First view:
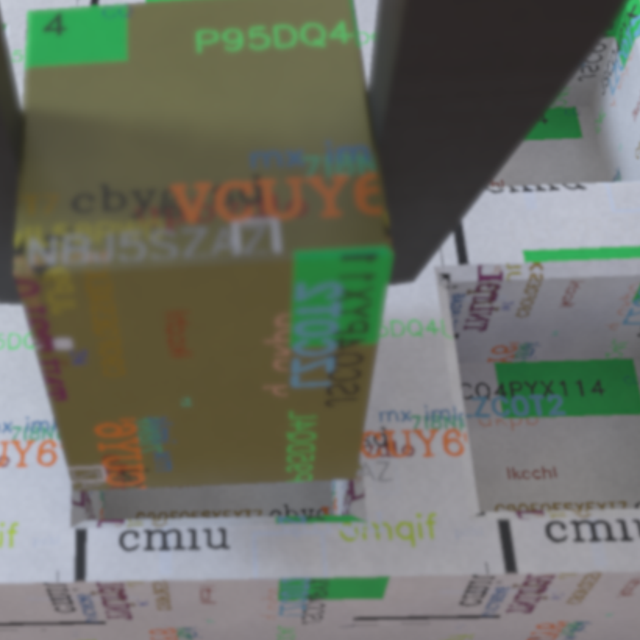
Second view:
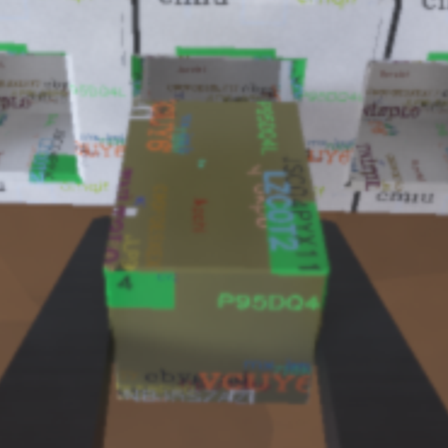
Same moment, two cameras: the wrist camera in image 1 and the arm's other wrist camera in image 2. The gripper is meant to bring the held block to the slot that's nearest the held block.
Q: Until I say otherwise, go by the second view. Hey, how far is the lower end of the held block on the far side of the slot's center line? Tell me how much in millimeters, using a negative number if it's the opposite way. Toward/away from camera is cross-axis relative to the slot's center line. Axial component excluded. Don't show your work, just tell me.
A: 2
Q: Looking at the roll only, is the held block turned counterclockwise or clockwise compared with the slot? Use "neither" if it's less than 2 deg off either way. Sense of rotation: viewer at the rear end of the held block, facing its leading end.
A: neither
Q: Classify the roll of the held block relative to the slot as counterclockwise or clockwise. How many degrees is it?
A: Counterclockwise, 1.1 deg
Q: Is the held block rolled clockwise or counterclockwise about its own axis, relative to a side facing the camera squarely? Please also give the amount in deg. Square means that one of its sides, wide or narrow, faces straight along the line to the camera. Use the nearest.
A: Clockwise, 1.2 deg
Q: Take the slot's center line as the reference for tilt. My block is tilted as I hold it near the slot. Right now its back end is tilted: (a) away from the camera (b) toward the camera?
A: b
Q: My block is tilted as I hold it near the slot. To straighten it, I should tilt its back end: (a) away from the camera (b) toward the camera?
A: a
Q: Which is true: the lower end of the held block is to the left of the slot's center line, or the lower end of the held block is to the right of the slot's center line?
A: Left
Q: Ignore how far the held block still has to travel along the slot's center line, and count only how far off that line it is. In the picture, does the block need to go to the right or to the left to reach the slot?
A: It needs to go to the right.
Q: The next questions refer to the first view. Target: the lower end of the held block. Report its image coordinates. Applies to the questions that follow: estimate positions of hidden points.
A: (207, 366)
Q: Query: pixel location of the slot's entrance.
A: (213, 392)
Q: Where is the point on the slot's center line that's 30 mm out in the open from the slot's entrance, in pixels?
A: (207, 278)
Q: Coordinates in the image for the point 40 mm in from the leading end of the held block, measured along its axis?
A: (196, 170)
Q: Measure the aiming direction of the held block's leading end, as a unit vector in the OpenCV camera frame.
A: [0.09, 0.54, 0.83]
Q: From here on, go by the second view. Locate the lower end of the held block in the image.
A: (213, 164)
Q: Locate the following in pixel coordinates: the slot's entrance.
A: (215, 126)
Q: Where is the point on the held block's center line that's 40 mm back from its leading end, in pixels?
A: (214, 304)
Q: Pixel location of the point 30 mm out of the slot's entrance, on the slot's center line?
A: (216, 216)
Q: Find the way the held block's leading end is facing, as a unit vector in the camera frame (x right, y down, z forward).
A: [0.03, -0.56, 0.83]
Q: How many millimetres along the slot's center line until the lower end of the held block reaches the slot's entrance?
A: 12 mm
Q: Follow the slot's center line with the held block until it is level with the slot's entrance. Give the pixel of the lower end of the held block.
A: (212, 132)
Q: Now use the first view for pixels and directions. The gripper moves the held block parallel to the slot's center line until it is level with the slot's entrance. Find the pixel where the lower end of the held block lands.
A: (209, 405)
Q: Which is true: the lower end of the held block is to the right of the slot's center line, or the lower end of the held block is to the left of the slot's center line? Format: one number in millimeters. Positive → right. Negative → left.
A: -1
